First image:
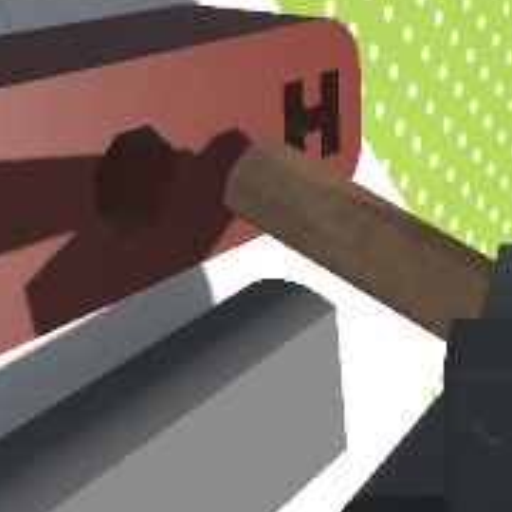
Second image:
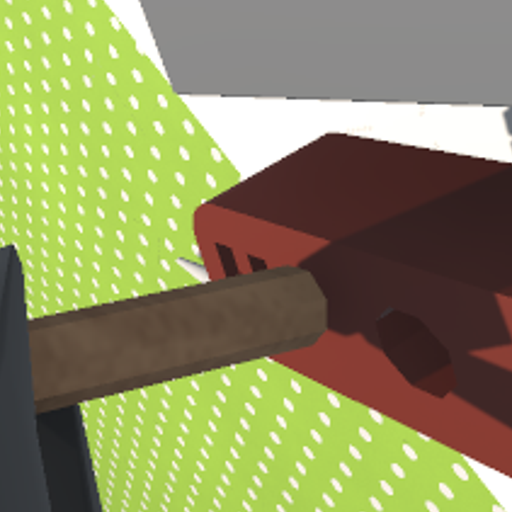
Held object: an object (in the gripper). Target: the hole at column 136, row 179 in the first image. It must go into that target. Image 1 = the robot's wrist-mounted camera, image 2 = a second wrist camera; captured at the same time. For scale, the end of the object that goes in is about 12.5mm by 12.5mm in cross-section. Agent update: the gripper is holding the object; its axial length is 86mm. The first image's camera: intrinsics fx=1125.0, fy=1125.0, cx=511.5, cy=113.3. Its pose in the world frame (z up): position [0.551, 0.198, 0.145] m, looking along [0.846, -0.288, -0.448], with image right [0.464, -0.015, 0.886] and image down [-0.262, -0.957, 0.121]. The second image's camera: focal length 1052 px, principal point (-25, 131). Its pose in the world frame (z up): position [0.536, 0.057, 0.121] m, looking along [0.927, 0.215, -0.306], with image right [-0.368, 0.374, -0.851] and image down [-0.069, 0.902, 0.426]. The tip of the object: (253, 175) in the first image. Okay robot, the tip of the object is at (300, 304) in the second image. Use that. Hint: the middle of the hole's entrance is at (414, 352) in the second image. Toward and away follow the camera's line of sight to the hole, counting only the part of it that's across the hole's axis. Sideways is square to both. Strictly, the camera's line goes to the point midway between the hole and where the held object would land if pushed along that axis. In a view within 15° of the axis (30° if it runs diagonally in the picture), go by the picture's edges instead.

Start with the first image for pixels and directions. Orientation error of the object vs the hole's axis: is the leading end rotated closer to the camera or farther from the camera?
Closer

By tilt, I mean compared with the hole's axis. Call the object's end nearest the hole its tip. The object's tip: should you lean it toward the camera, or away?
away

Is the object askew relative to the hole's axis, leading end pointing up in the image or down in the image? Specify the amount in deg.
Up, 17.0°

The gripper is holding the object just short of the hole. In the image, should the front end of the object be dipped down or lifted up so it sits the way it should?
down

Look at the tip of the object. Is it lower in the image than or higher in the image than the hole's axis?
Higher

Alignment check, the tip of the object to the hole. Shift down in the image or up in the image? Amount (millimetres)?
Down, 3.8 mm

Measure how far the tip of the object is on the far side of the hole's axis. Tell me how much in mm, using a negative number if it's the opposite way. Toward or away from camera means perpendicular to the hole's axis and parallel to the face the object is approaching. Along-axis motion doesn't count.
20.0

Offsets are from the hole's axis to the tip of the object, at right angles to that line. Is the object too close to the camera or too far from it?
Too far
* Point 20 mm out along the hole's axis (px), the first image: (249, 202)
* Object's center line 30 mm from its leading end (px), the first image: (412, 267)
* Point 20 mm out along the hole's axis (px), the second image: (314, 420)
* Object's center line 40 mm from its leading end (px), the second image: (87, 353)
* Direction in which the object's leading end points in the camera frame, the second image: [0.92, -0.12, 0.38]
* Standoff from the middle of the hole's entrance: 3.6 mm
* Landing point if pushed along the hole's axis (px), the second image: (316, 294)
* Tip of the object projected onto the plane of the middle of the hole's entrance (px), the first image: (235, 171)
